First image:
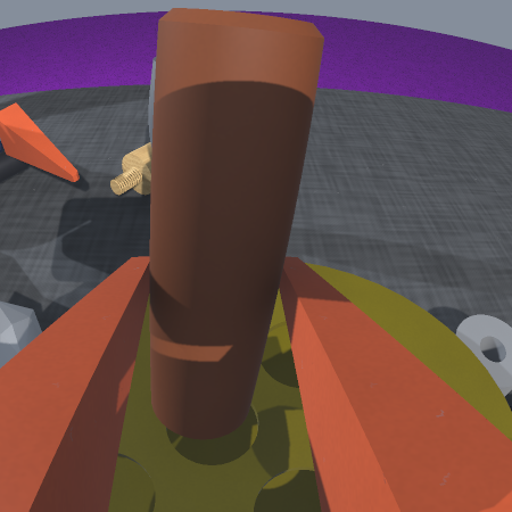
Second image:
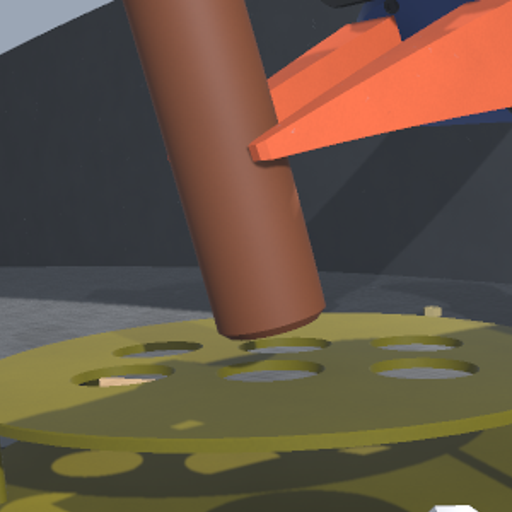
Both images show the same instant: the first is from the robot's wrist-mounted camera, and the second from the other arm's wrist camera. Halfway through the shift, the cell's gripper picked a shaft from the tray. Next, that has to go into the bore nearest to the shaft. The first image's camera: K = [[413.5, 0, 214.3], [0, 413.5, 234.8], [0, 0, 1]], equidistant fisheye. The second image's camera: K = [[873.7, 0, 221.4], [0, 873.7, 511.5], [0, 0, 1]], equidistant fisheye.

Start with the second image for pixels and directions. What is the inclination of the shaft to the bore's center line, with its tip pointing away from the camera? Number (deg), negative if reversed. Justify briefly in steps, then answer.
If it were straight, the shaft would be seen about 82° from end-on
It's seen about 79° from end-on
Its tail end leans 82 - 79 = 3° closer to the camera, so its tip points farther from the camera
Answer: 3
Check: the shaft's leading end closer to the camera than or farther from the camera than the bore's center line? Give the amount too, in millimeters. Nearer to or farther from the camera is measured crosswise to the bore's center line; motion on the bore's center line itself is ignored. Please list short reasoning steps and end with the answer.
The second image: tip at (273, 325), bore at (270, 370)
The first image: tip at (200, 402), bore at (212, 422)
Let g be the gap along the axis, d the offset away from the second image's camera, and s the offset to the right in the second image
s ≈ 1.3 mm
In the second image it looks 10.3 mm out along the axis: 0.98 g + 0.19 d = 10.3
In the first image it looks -3.0 mm across the axis (right is positive): 0.72 d - 0.69 s = -3.0
Solving: g = 11.1 mm, d = -2.9 mm
Answer: closer, 2.9 mm
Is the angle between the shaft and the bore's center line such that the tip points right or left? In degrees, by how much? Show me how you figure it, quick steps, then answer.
Tip at (273, 325)
50 mm back along its center line: (216, 117)
If it were straight, that would be at (261, 111)
The difference has a component of 44.6 px left
At about 4.48 px/mm, that's 44.6 / 4.48 = 10.0 mm
Its tail end leans asin(10.0 / 50) = 12° that way, so its tip points right
Answer: right, 12°
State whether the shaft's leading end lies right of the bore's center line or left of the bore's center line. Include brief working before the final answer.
Tip at (273, 325), bore at (270, 370)
Gap along the axis ≈ 11.0 mm
Pushed straight in, it lands at (275, 372)
Its miss has a component of 5.7 px right
Scale that way ≈ 4.23 px/mm
Offset = 5.7 / 4.23 = 1.3 mm
Answer: right
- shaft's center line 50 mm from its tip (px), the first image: (218, 239)
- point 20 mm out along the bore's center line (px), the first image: (211, 390)
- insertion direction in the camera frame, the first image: [0.00, 0.76, 0.65]
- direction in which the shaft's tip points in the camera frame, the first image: [-0.09, 0.86, 0.50]
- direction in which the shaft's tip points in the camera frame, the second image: [0.26, 0.89, 0.38]
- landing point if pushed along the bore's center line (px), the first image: (201, 419)
